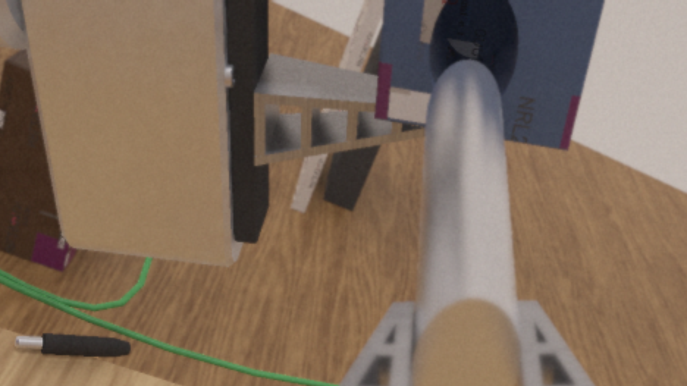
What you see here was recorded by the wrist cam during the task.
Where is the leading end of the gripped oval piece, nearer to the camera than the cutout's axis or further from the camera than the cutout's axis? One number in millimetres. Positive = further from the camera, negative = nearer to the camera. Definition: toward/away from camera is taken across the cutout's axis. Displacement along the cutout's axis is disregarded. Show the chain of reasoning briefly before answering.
Leading end at (463, 120), cutout at (473, 53)
Gap along the axis ≈ 16.7 mm
Pushed straight in, it lands at (467, 85)
Its miss has a component of 32.7 px further from the camera
Scale that way ≈ 4.51 px/mm
Offset = 32.7 / 4.51 = 7.3 mm
Answer: 7.3
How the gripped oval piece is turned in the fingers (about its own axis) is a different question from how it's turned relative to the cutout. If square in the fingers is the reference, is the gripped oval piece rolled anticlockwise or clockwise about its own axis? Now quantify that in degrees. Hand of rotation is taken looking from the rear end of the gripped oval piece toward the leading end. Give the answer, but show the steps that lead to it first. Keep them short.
Across its leading end, its midline runs from (426, 115) to (499, 124)
Square in the fingers, that would run from (426, 120) to (500, 120)
So it's rolled about 7° clockwise
Answer: clockwise, 7°
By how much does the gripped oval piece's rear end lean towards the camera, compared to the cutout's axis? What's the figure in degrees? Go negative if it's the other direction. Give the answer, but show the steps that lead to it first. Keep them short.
Leading end at (463, 120)
50 mm back along its center line: (464, 267)
If it were straight, that would be at (446, 261)
The difference has a component of 4.4 px further from the camera
At about 5.09 px/mm, that's 4.4 / 5.09 = 0.9 mm
Its rear end leans asin(0.9 / 50) = 1° that way, so its leading end points nearer to the camera
Answer: -1
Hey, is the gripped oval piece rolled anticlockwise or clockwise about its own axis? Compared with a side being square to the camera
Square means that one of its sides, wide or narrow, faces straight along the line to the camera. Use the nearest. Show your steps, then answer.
Across its leading end, its midline runs from (426, 115) to (499, 124)
Square to the camera, that would run from (426, 120) to (500, 120)
So it's rolled about 7° clockwise
Answer: clockwise
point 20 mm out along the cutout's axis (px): (468, 93)
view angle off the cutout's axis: 22°
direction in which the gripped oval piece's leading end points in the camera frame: [-0.03, -0.68, 0.73]
